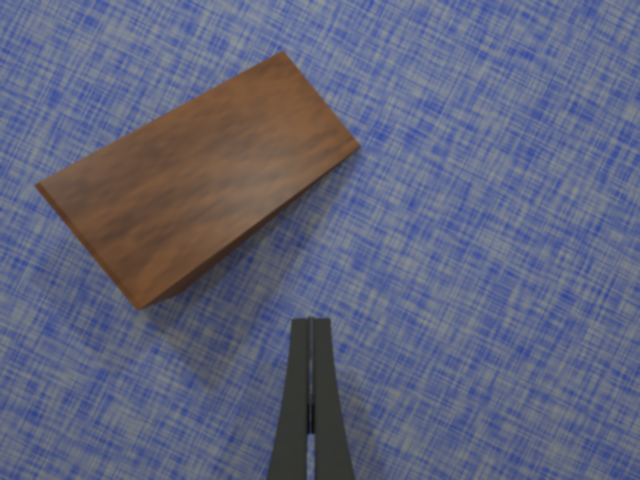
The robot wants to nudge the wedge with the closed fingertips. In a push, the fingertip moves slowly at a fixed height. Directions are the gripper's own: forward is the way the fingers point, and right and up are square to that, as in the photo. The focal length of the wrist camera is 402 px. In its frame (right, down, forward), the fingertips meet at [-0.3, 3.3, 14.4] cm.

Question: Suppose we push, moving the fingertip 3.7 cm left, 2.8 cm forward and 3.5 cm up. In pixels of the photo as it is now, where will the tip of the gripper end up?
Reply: [207, 208]

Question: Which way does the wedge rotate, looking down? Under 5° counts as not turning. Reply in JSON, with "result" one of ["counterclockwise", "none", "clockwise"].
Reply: {"result": "none"}

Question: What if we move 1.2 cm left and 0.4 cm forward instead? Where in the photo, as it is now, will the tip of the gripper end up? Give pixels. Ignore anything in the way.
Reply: [277, 324]

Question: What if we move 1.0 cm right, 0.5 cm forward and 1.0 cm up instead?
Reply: [339, 302]

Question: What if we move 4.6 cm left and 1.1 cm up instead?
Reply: [173, 311]
